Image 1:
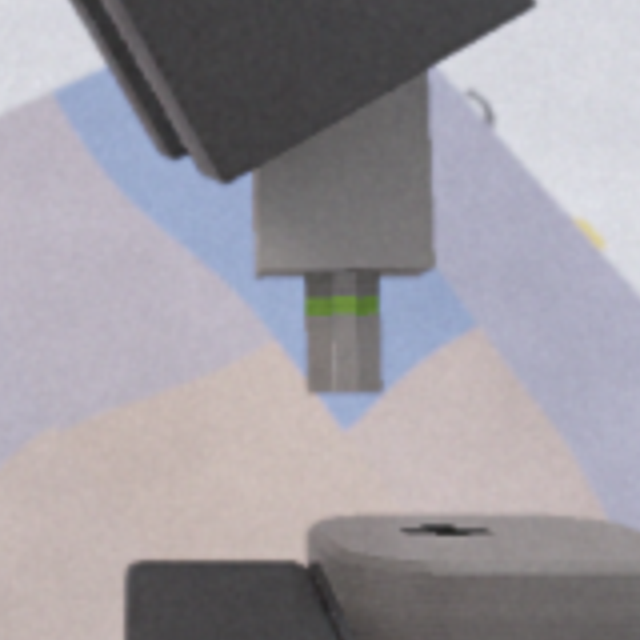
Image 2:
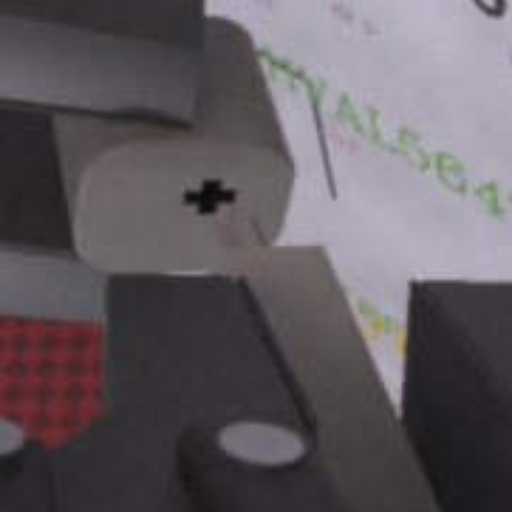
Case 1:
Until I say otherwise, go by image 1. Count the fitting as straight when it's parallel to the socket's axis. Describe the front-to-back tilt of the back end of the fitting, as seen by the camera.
Leaning away from the camera
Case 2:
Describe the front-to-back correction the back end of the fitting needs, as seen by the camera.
Leaning toward the camera
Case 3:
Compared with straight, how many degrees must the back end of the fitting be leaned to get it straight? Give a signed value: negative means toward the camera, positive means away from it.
-5°
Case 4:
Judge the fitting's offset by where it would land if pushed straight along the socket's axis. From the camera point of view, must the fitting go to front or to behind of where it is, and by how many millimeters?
To behind, 1.5 mm
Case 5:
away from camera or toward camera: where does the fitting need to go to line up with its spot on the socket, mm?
away from camera, 1.5 mm
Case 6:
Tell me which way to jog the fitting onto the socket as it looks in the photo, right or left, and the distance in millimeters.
Right, 5.3 millimeters
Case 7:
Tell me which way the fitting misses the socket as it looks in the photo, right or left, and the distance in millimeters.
Left, 5.3 millimeters
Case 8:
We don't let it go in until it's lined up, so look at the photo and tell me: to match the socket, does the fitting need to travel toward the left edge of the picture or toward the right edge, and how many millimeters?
Toward the right edge, 5.3 mm
